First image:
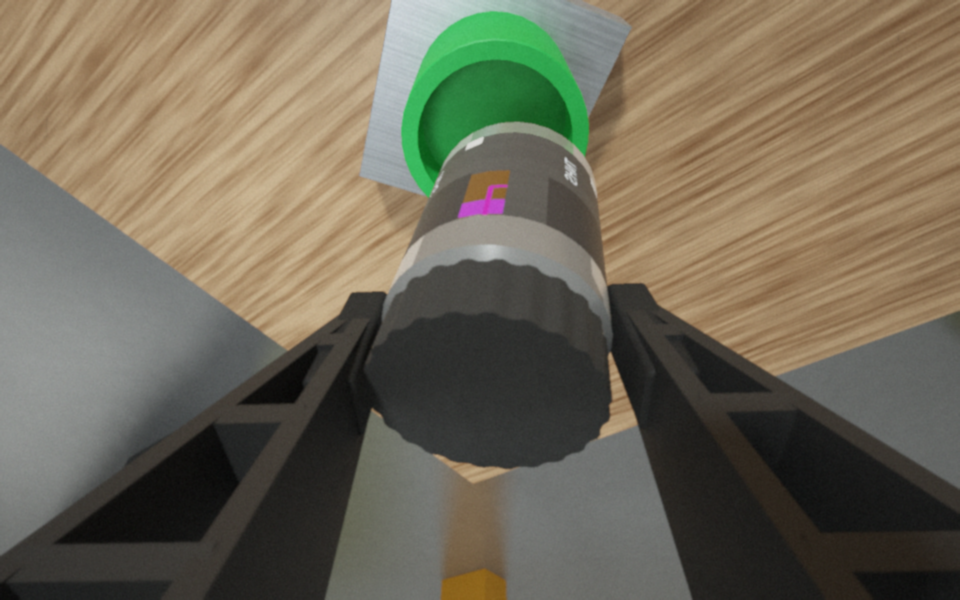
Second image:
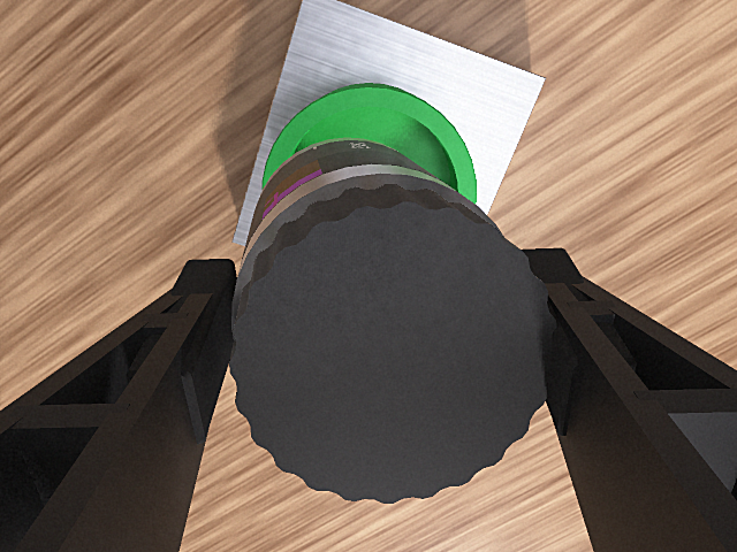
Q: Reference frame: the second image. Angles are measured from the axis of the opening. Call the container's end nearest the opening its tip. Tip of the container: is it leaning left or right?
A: Left.
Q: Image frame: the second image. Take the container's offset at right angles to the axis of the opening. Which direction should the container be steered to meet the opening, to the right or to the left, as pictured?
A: It should be steered to the right.
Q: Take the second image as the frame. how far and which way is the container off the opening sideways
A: 4.9 mm left
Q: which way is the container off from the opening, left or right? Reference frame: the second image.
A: left
